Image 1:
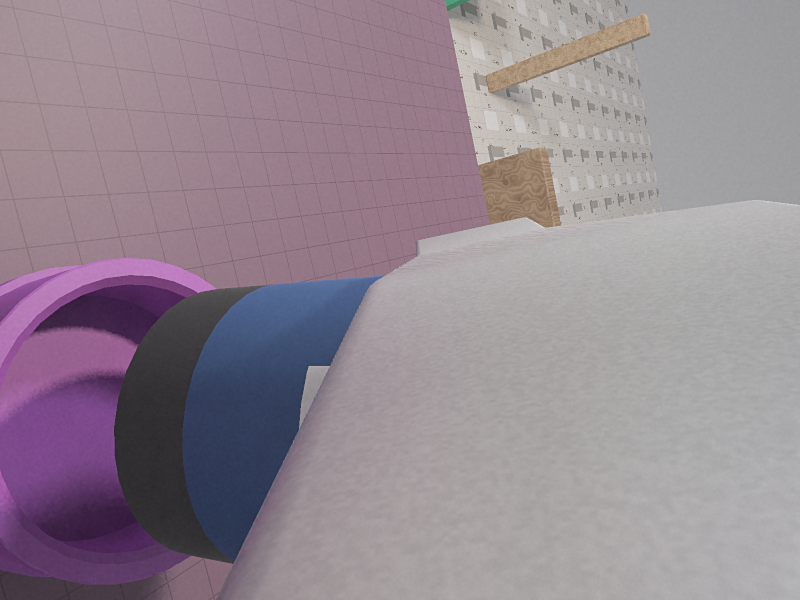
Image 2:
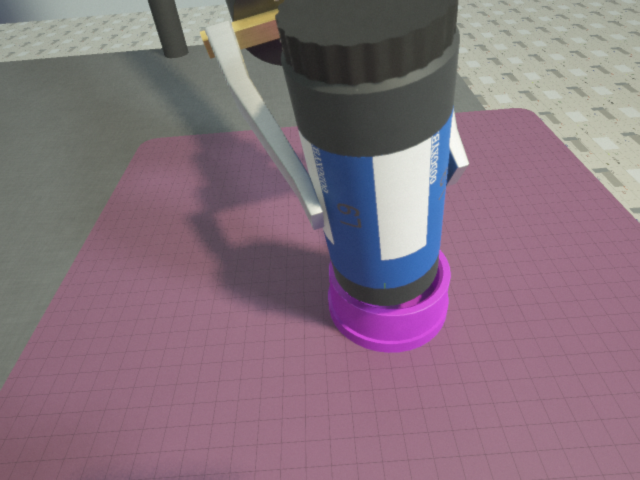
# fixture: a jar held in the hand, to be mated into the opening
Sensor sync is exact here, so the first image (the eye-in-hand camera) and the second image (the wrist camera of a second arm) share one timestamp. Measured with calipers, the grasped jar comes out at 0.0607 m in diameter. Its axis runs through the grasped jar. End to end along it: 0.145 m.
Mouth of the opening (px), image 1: (148, 413)
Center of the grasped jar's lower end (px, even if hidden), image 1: (221, 416)
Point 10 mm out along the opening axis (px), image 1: (172, 412)
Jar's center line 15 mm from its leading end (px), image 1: (271, 419)
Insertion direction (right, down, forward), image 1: [-0.80, 0.12, 0.59]
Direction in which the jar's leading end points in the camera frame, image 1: [-0.89, 0.05, 0.45]
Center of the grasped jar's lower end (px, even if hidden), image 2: (384, 262)
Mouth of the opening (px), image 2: (388, 267)
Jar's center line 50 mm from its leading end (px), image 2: (380, 203)
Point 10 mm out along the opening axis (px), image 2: (389, 255)
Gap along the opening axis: 14.4 mm
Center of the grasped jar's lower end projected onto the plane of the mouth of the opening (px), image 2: (383, 278)
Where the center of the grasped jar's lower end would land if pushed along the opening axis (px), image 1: (186, 416)
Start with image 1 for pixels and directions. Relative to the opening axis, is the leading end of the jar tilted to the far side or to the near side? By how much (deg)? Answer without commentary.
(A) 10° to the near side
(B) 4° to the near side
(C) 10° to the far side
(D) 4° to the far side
A
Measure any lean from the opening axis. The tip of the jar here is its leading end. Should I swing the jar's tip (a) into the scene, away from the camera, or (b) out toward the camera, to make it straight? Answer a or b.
a
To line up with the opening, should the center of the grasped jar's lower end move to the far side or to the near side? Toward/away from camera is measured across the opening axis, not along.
Near side
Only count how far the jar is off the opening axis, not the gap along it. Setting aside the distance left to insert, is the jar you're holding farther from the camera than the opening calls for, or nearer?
Farther
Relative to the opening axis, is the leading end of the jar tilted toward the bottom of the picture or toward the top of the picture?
Up
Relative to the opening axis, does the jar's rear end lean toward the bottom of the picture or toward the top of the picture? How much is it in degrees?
Down, 2°
